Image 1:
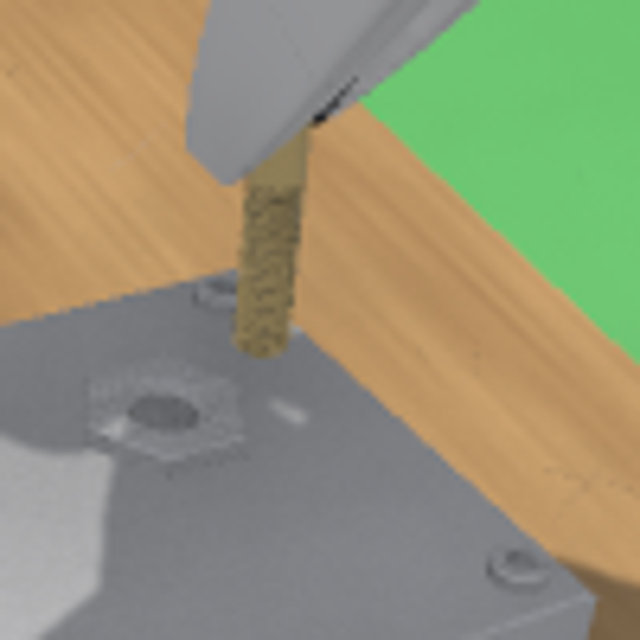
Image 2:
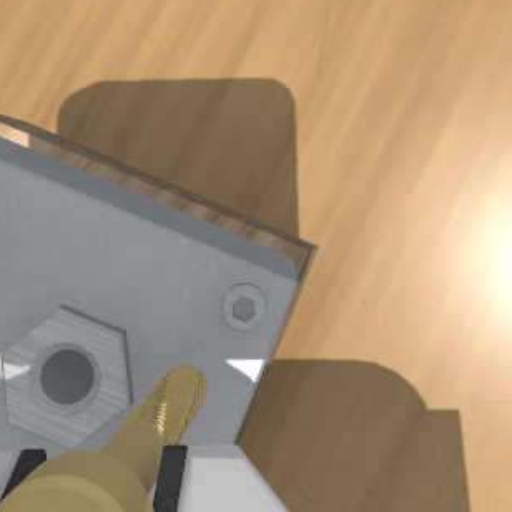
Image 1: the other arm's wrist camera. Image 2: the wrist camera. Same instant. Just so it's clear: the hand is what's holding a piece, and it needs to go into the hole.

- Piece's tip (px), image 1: [260, 341]
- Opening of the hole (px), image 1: [165, 403]
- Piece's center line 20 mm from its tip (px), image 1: [276, 180]
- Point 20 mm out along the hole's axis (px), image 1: [190, 231]
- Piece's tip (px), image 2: [185, 387]
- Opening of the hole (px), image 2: [64, 379]
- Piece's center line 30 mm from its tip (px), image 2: [105, 497]
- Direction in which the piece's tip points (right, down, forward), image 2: [0.07, 0.10, 0.99]
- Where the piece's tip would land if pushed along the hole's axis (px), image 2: [185, 386]
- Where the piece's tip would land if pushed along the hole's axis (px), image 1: [260, 344]
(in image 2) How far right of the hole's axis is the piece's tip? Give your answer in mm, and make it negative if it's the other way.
16
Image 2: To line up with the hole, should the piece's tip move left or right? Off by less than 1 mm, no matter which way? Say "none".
Left
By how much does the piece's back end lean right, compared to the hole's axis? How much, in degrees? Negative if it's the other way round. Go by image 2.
-5.0
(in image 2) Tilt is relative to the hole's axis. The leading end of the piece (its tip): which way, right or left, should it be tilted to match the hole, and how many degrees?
Left, 5.0°
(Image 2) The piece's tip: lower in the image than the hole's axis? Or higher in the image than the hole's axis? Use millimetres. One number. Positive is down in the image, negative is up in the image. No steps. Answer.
1
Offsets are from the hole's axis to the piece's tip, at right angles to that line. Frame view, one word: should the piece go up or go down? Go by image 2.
up
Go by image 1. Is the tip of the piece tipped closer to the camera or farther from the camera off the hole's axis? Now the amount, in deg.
Farther, 4.2°
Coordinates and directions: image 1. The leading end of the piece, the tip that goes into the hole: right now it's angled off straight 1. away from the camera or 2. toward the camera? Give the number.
1
